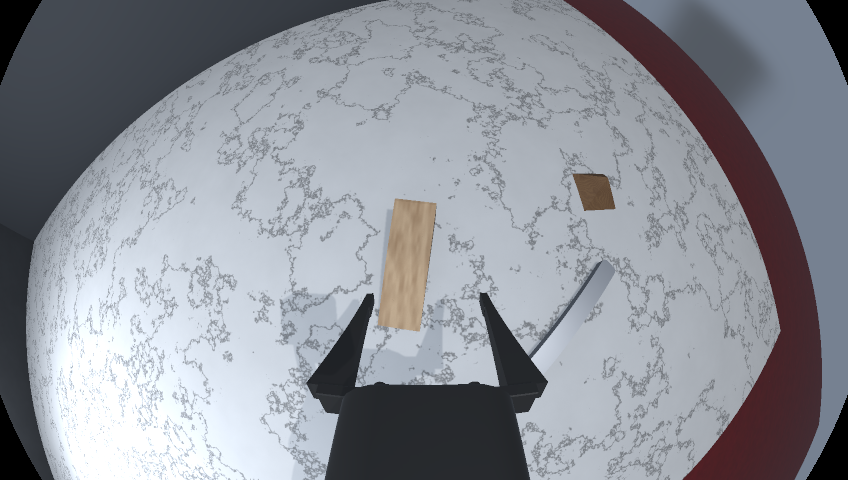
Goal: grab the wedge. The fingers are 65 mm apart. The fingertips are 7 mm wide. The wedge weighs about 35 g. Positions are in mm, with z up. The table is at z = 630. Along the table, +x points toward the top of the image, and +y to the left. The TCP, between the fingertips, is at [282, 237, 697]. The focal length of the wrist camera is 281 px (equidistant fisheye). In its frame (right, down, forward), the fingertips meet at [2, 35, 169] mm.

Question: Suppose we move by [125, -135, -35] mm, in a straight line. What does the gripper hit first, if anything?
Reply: Nothing

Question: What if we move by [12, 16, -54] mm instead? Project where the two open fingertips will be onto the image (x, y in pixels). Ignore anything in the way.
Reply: [367, 290] and [447, 291]

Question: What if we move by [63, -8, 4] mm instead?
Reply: [389, 202] and [486, 201]

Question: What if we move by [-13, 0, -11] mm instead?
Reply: [376, 319] and [477, 318]

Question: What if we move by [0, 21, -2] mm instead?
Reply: [343, 296] and [446, 298]

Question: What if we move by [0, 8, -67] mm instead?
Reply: [379, 307] and [456, 307]

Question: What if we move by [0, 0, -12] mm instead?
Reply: [377, 299] and [476, 299]

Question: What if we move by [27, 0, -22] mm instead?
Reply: [381, 264] and [472, 263]
